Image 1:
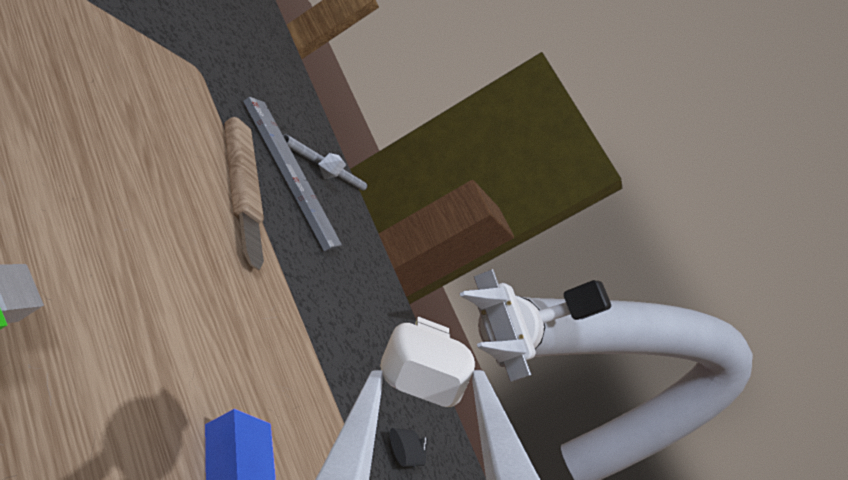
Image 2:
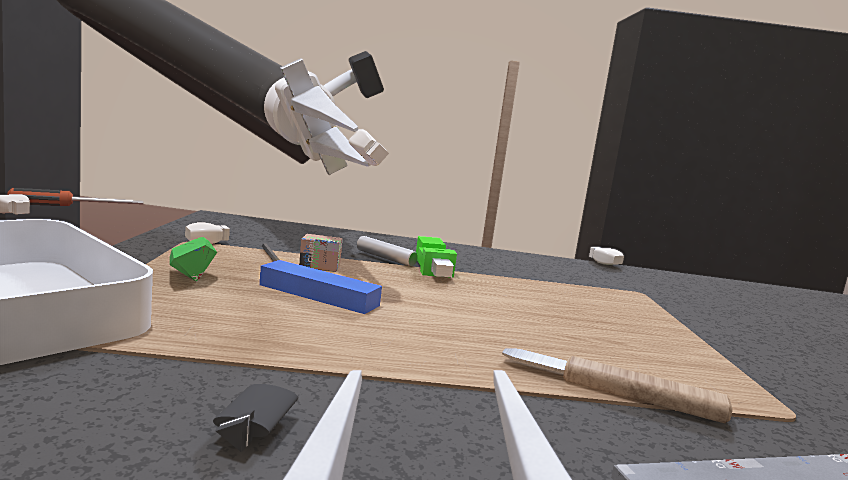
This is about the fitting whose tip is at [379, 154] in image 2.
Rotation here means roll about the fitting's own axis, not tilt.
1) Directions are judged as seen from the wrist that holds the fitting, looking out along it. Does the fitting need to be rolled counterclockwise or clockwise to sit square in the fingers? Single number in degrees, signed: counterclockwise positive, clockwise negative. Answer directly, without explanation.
22
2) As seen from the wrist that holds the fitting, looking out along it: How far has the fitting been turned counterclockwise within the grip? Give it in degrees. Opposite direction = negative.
-22
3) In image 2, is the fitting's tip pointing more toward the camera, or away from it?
Toward
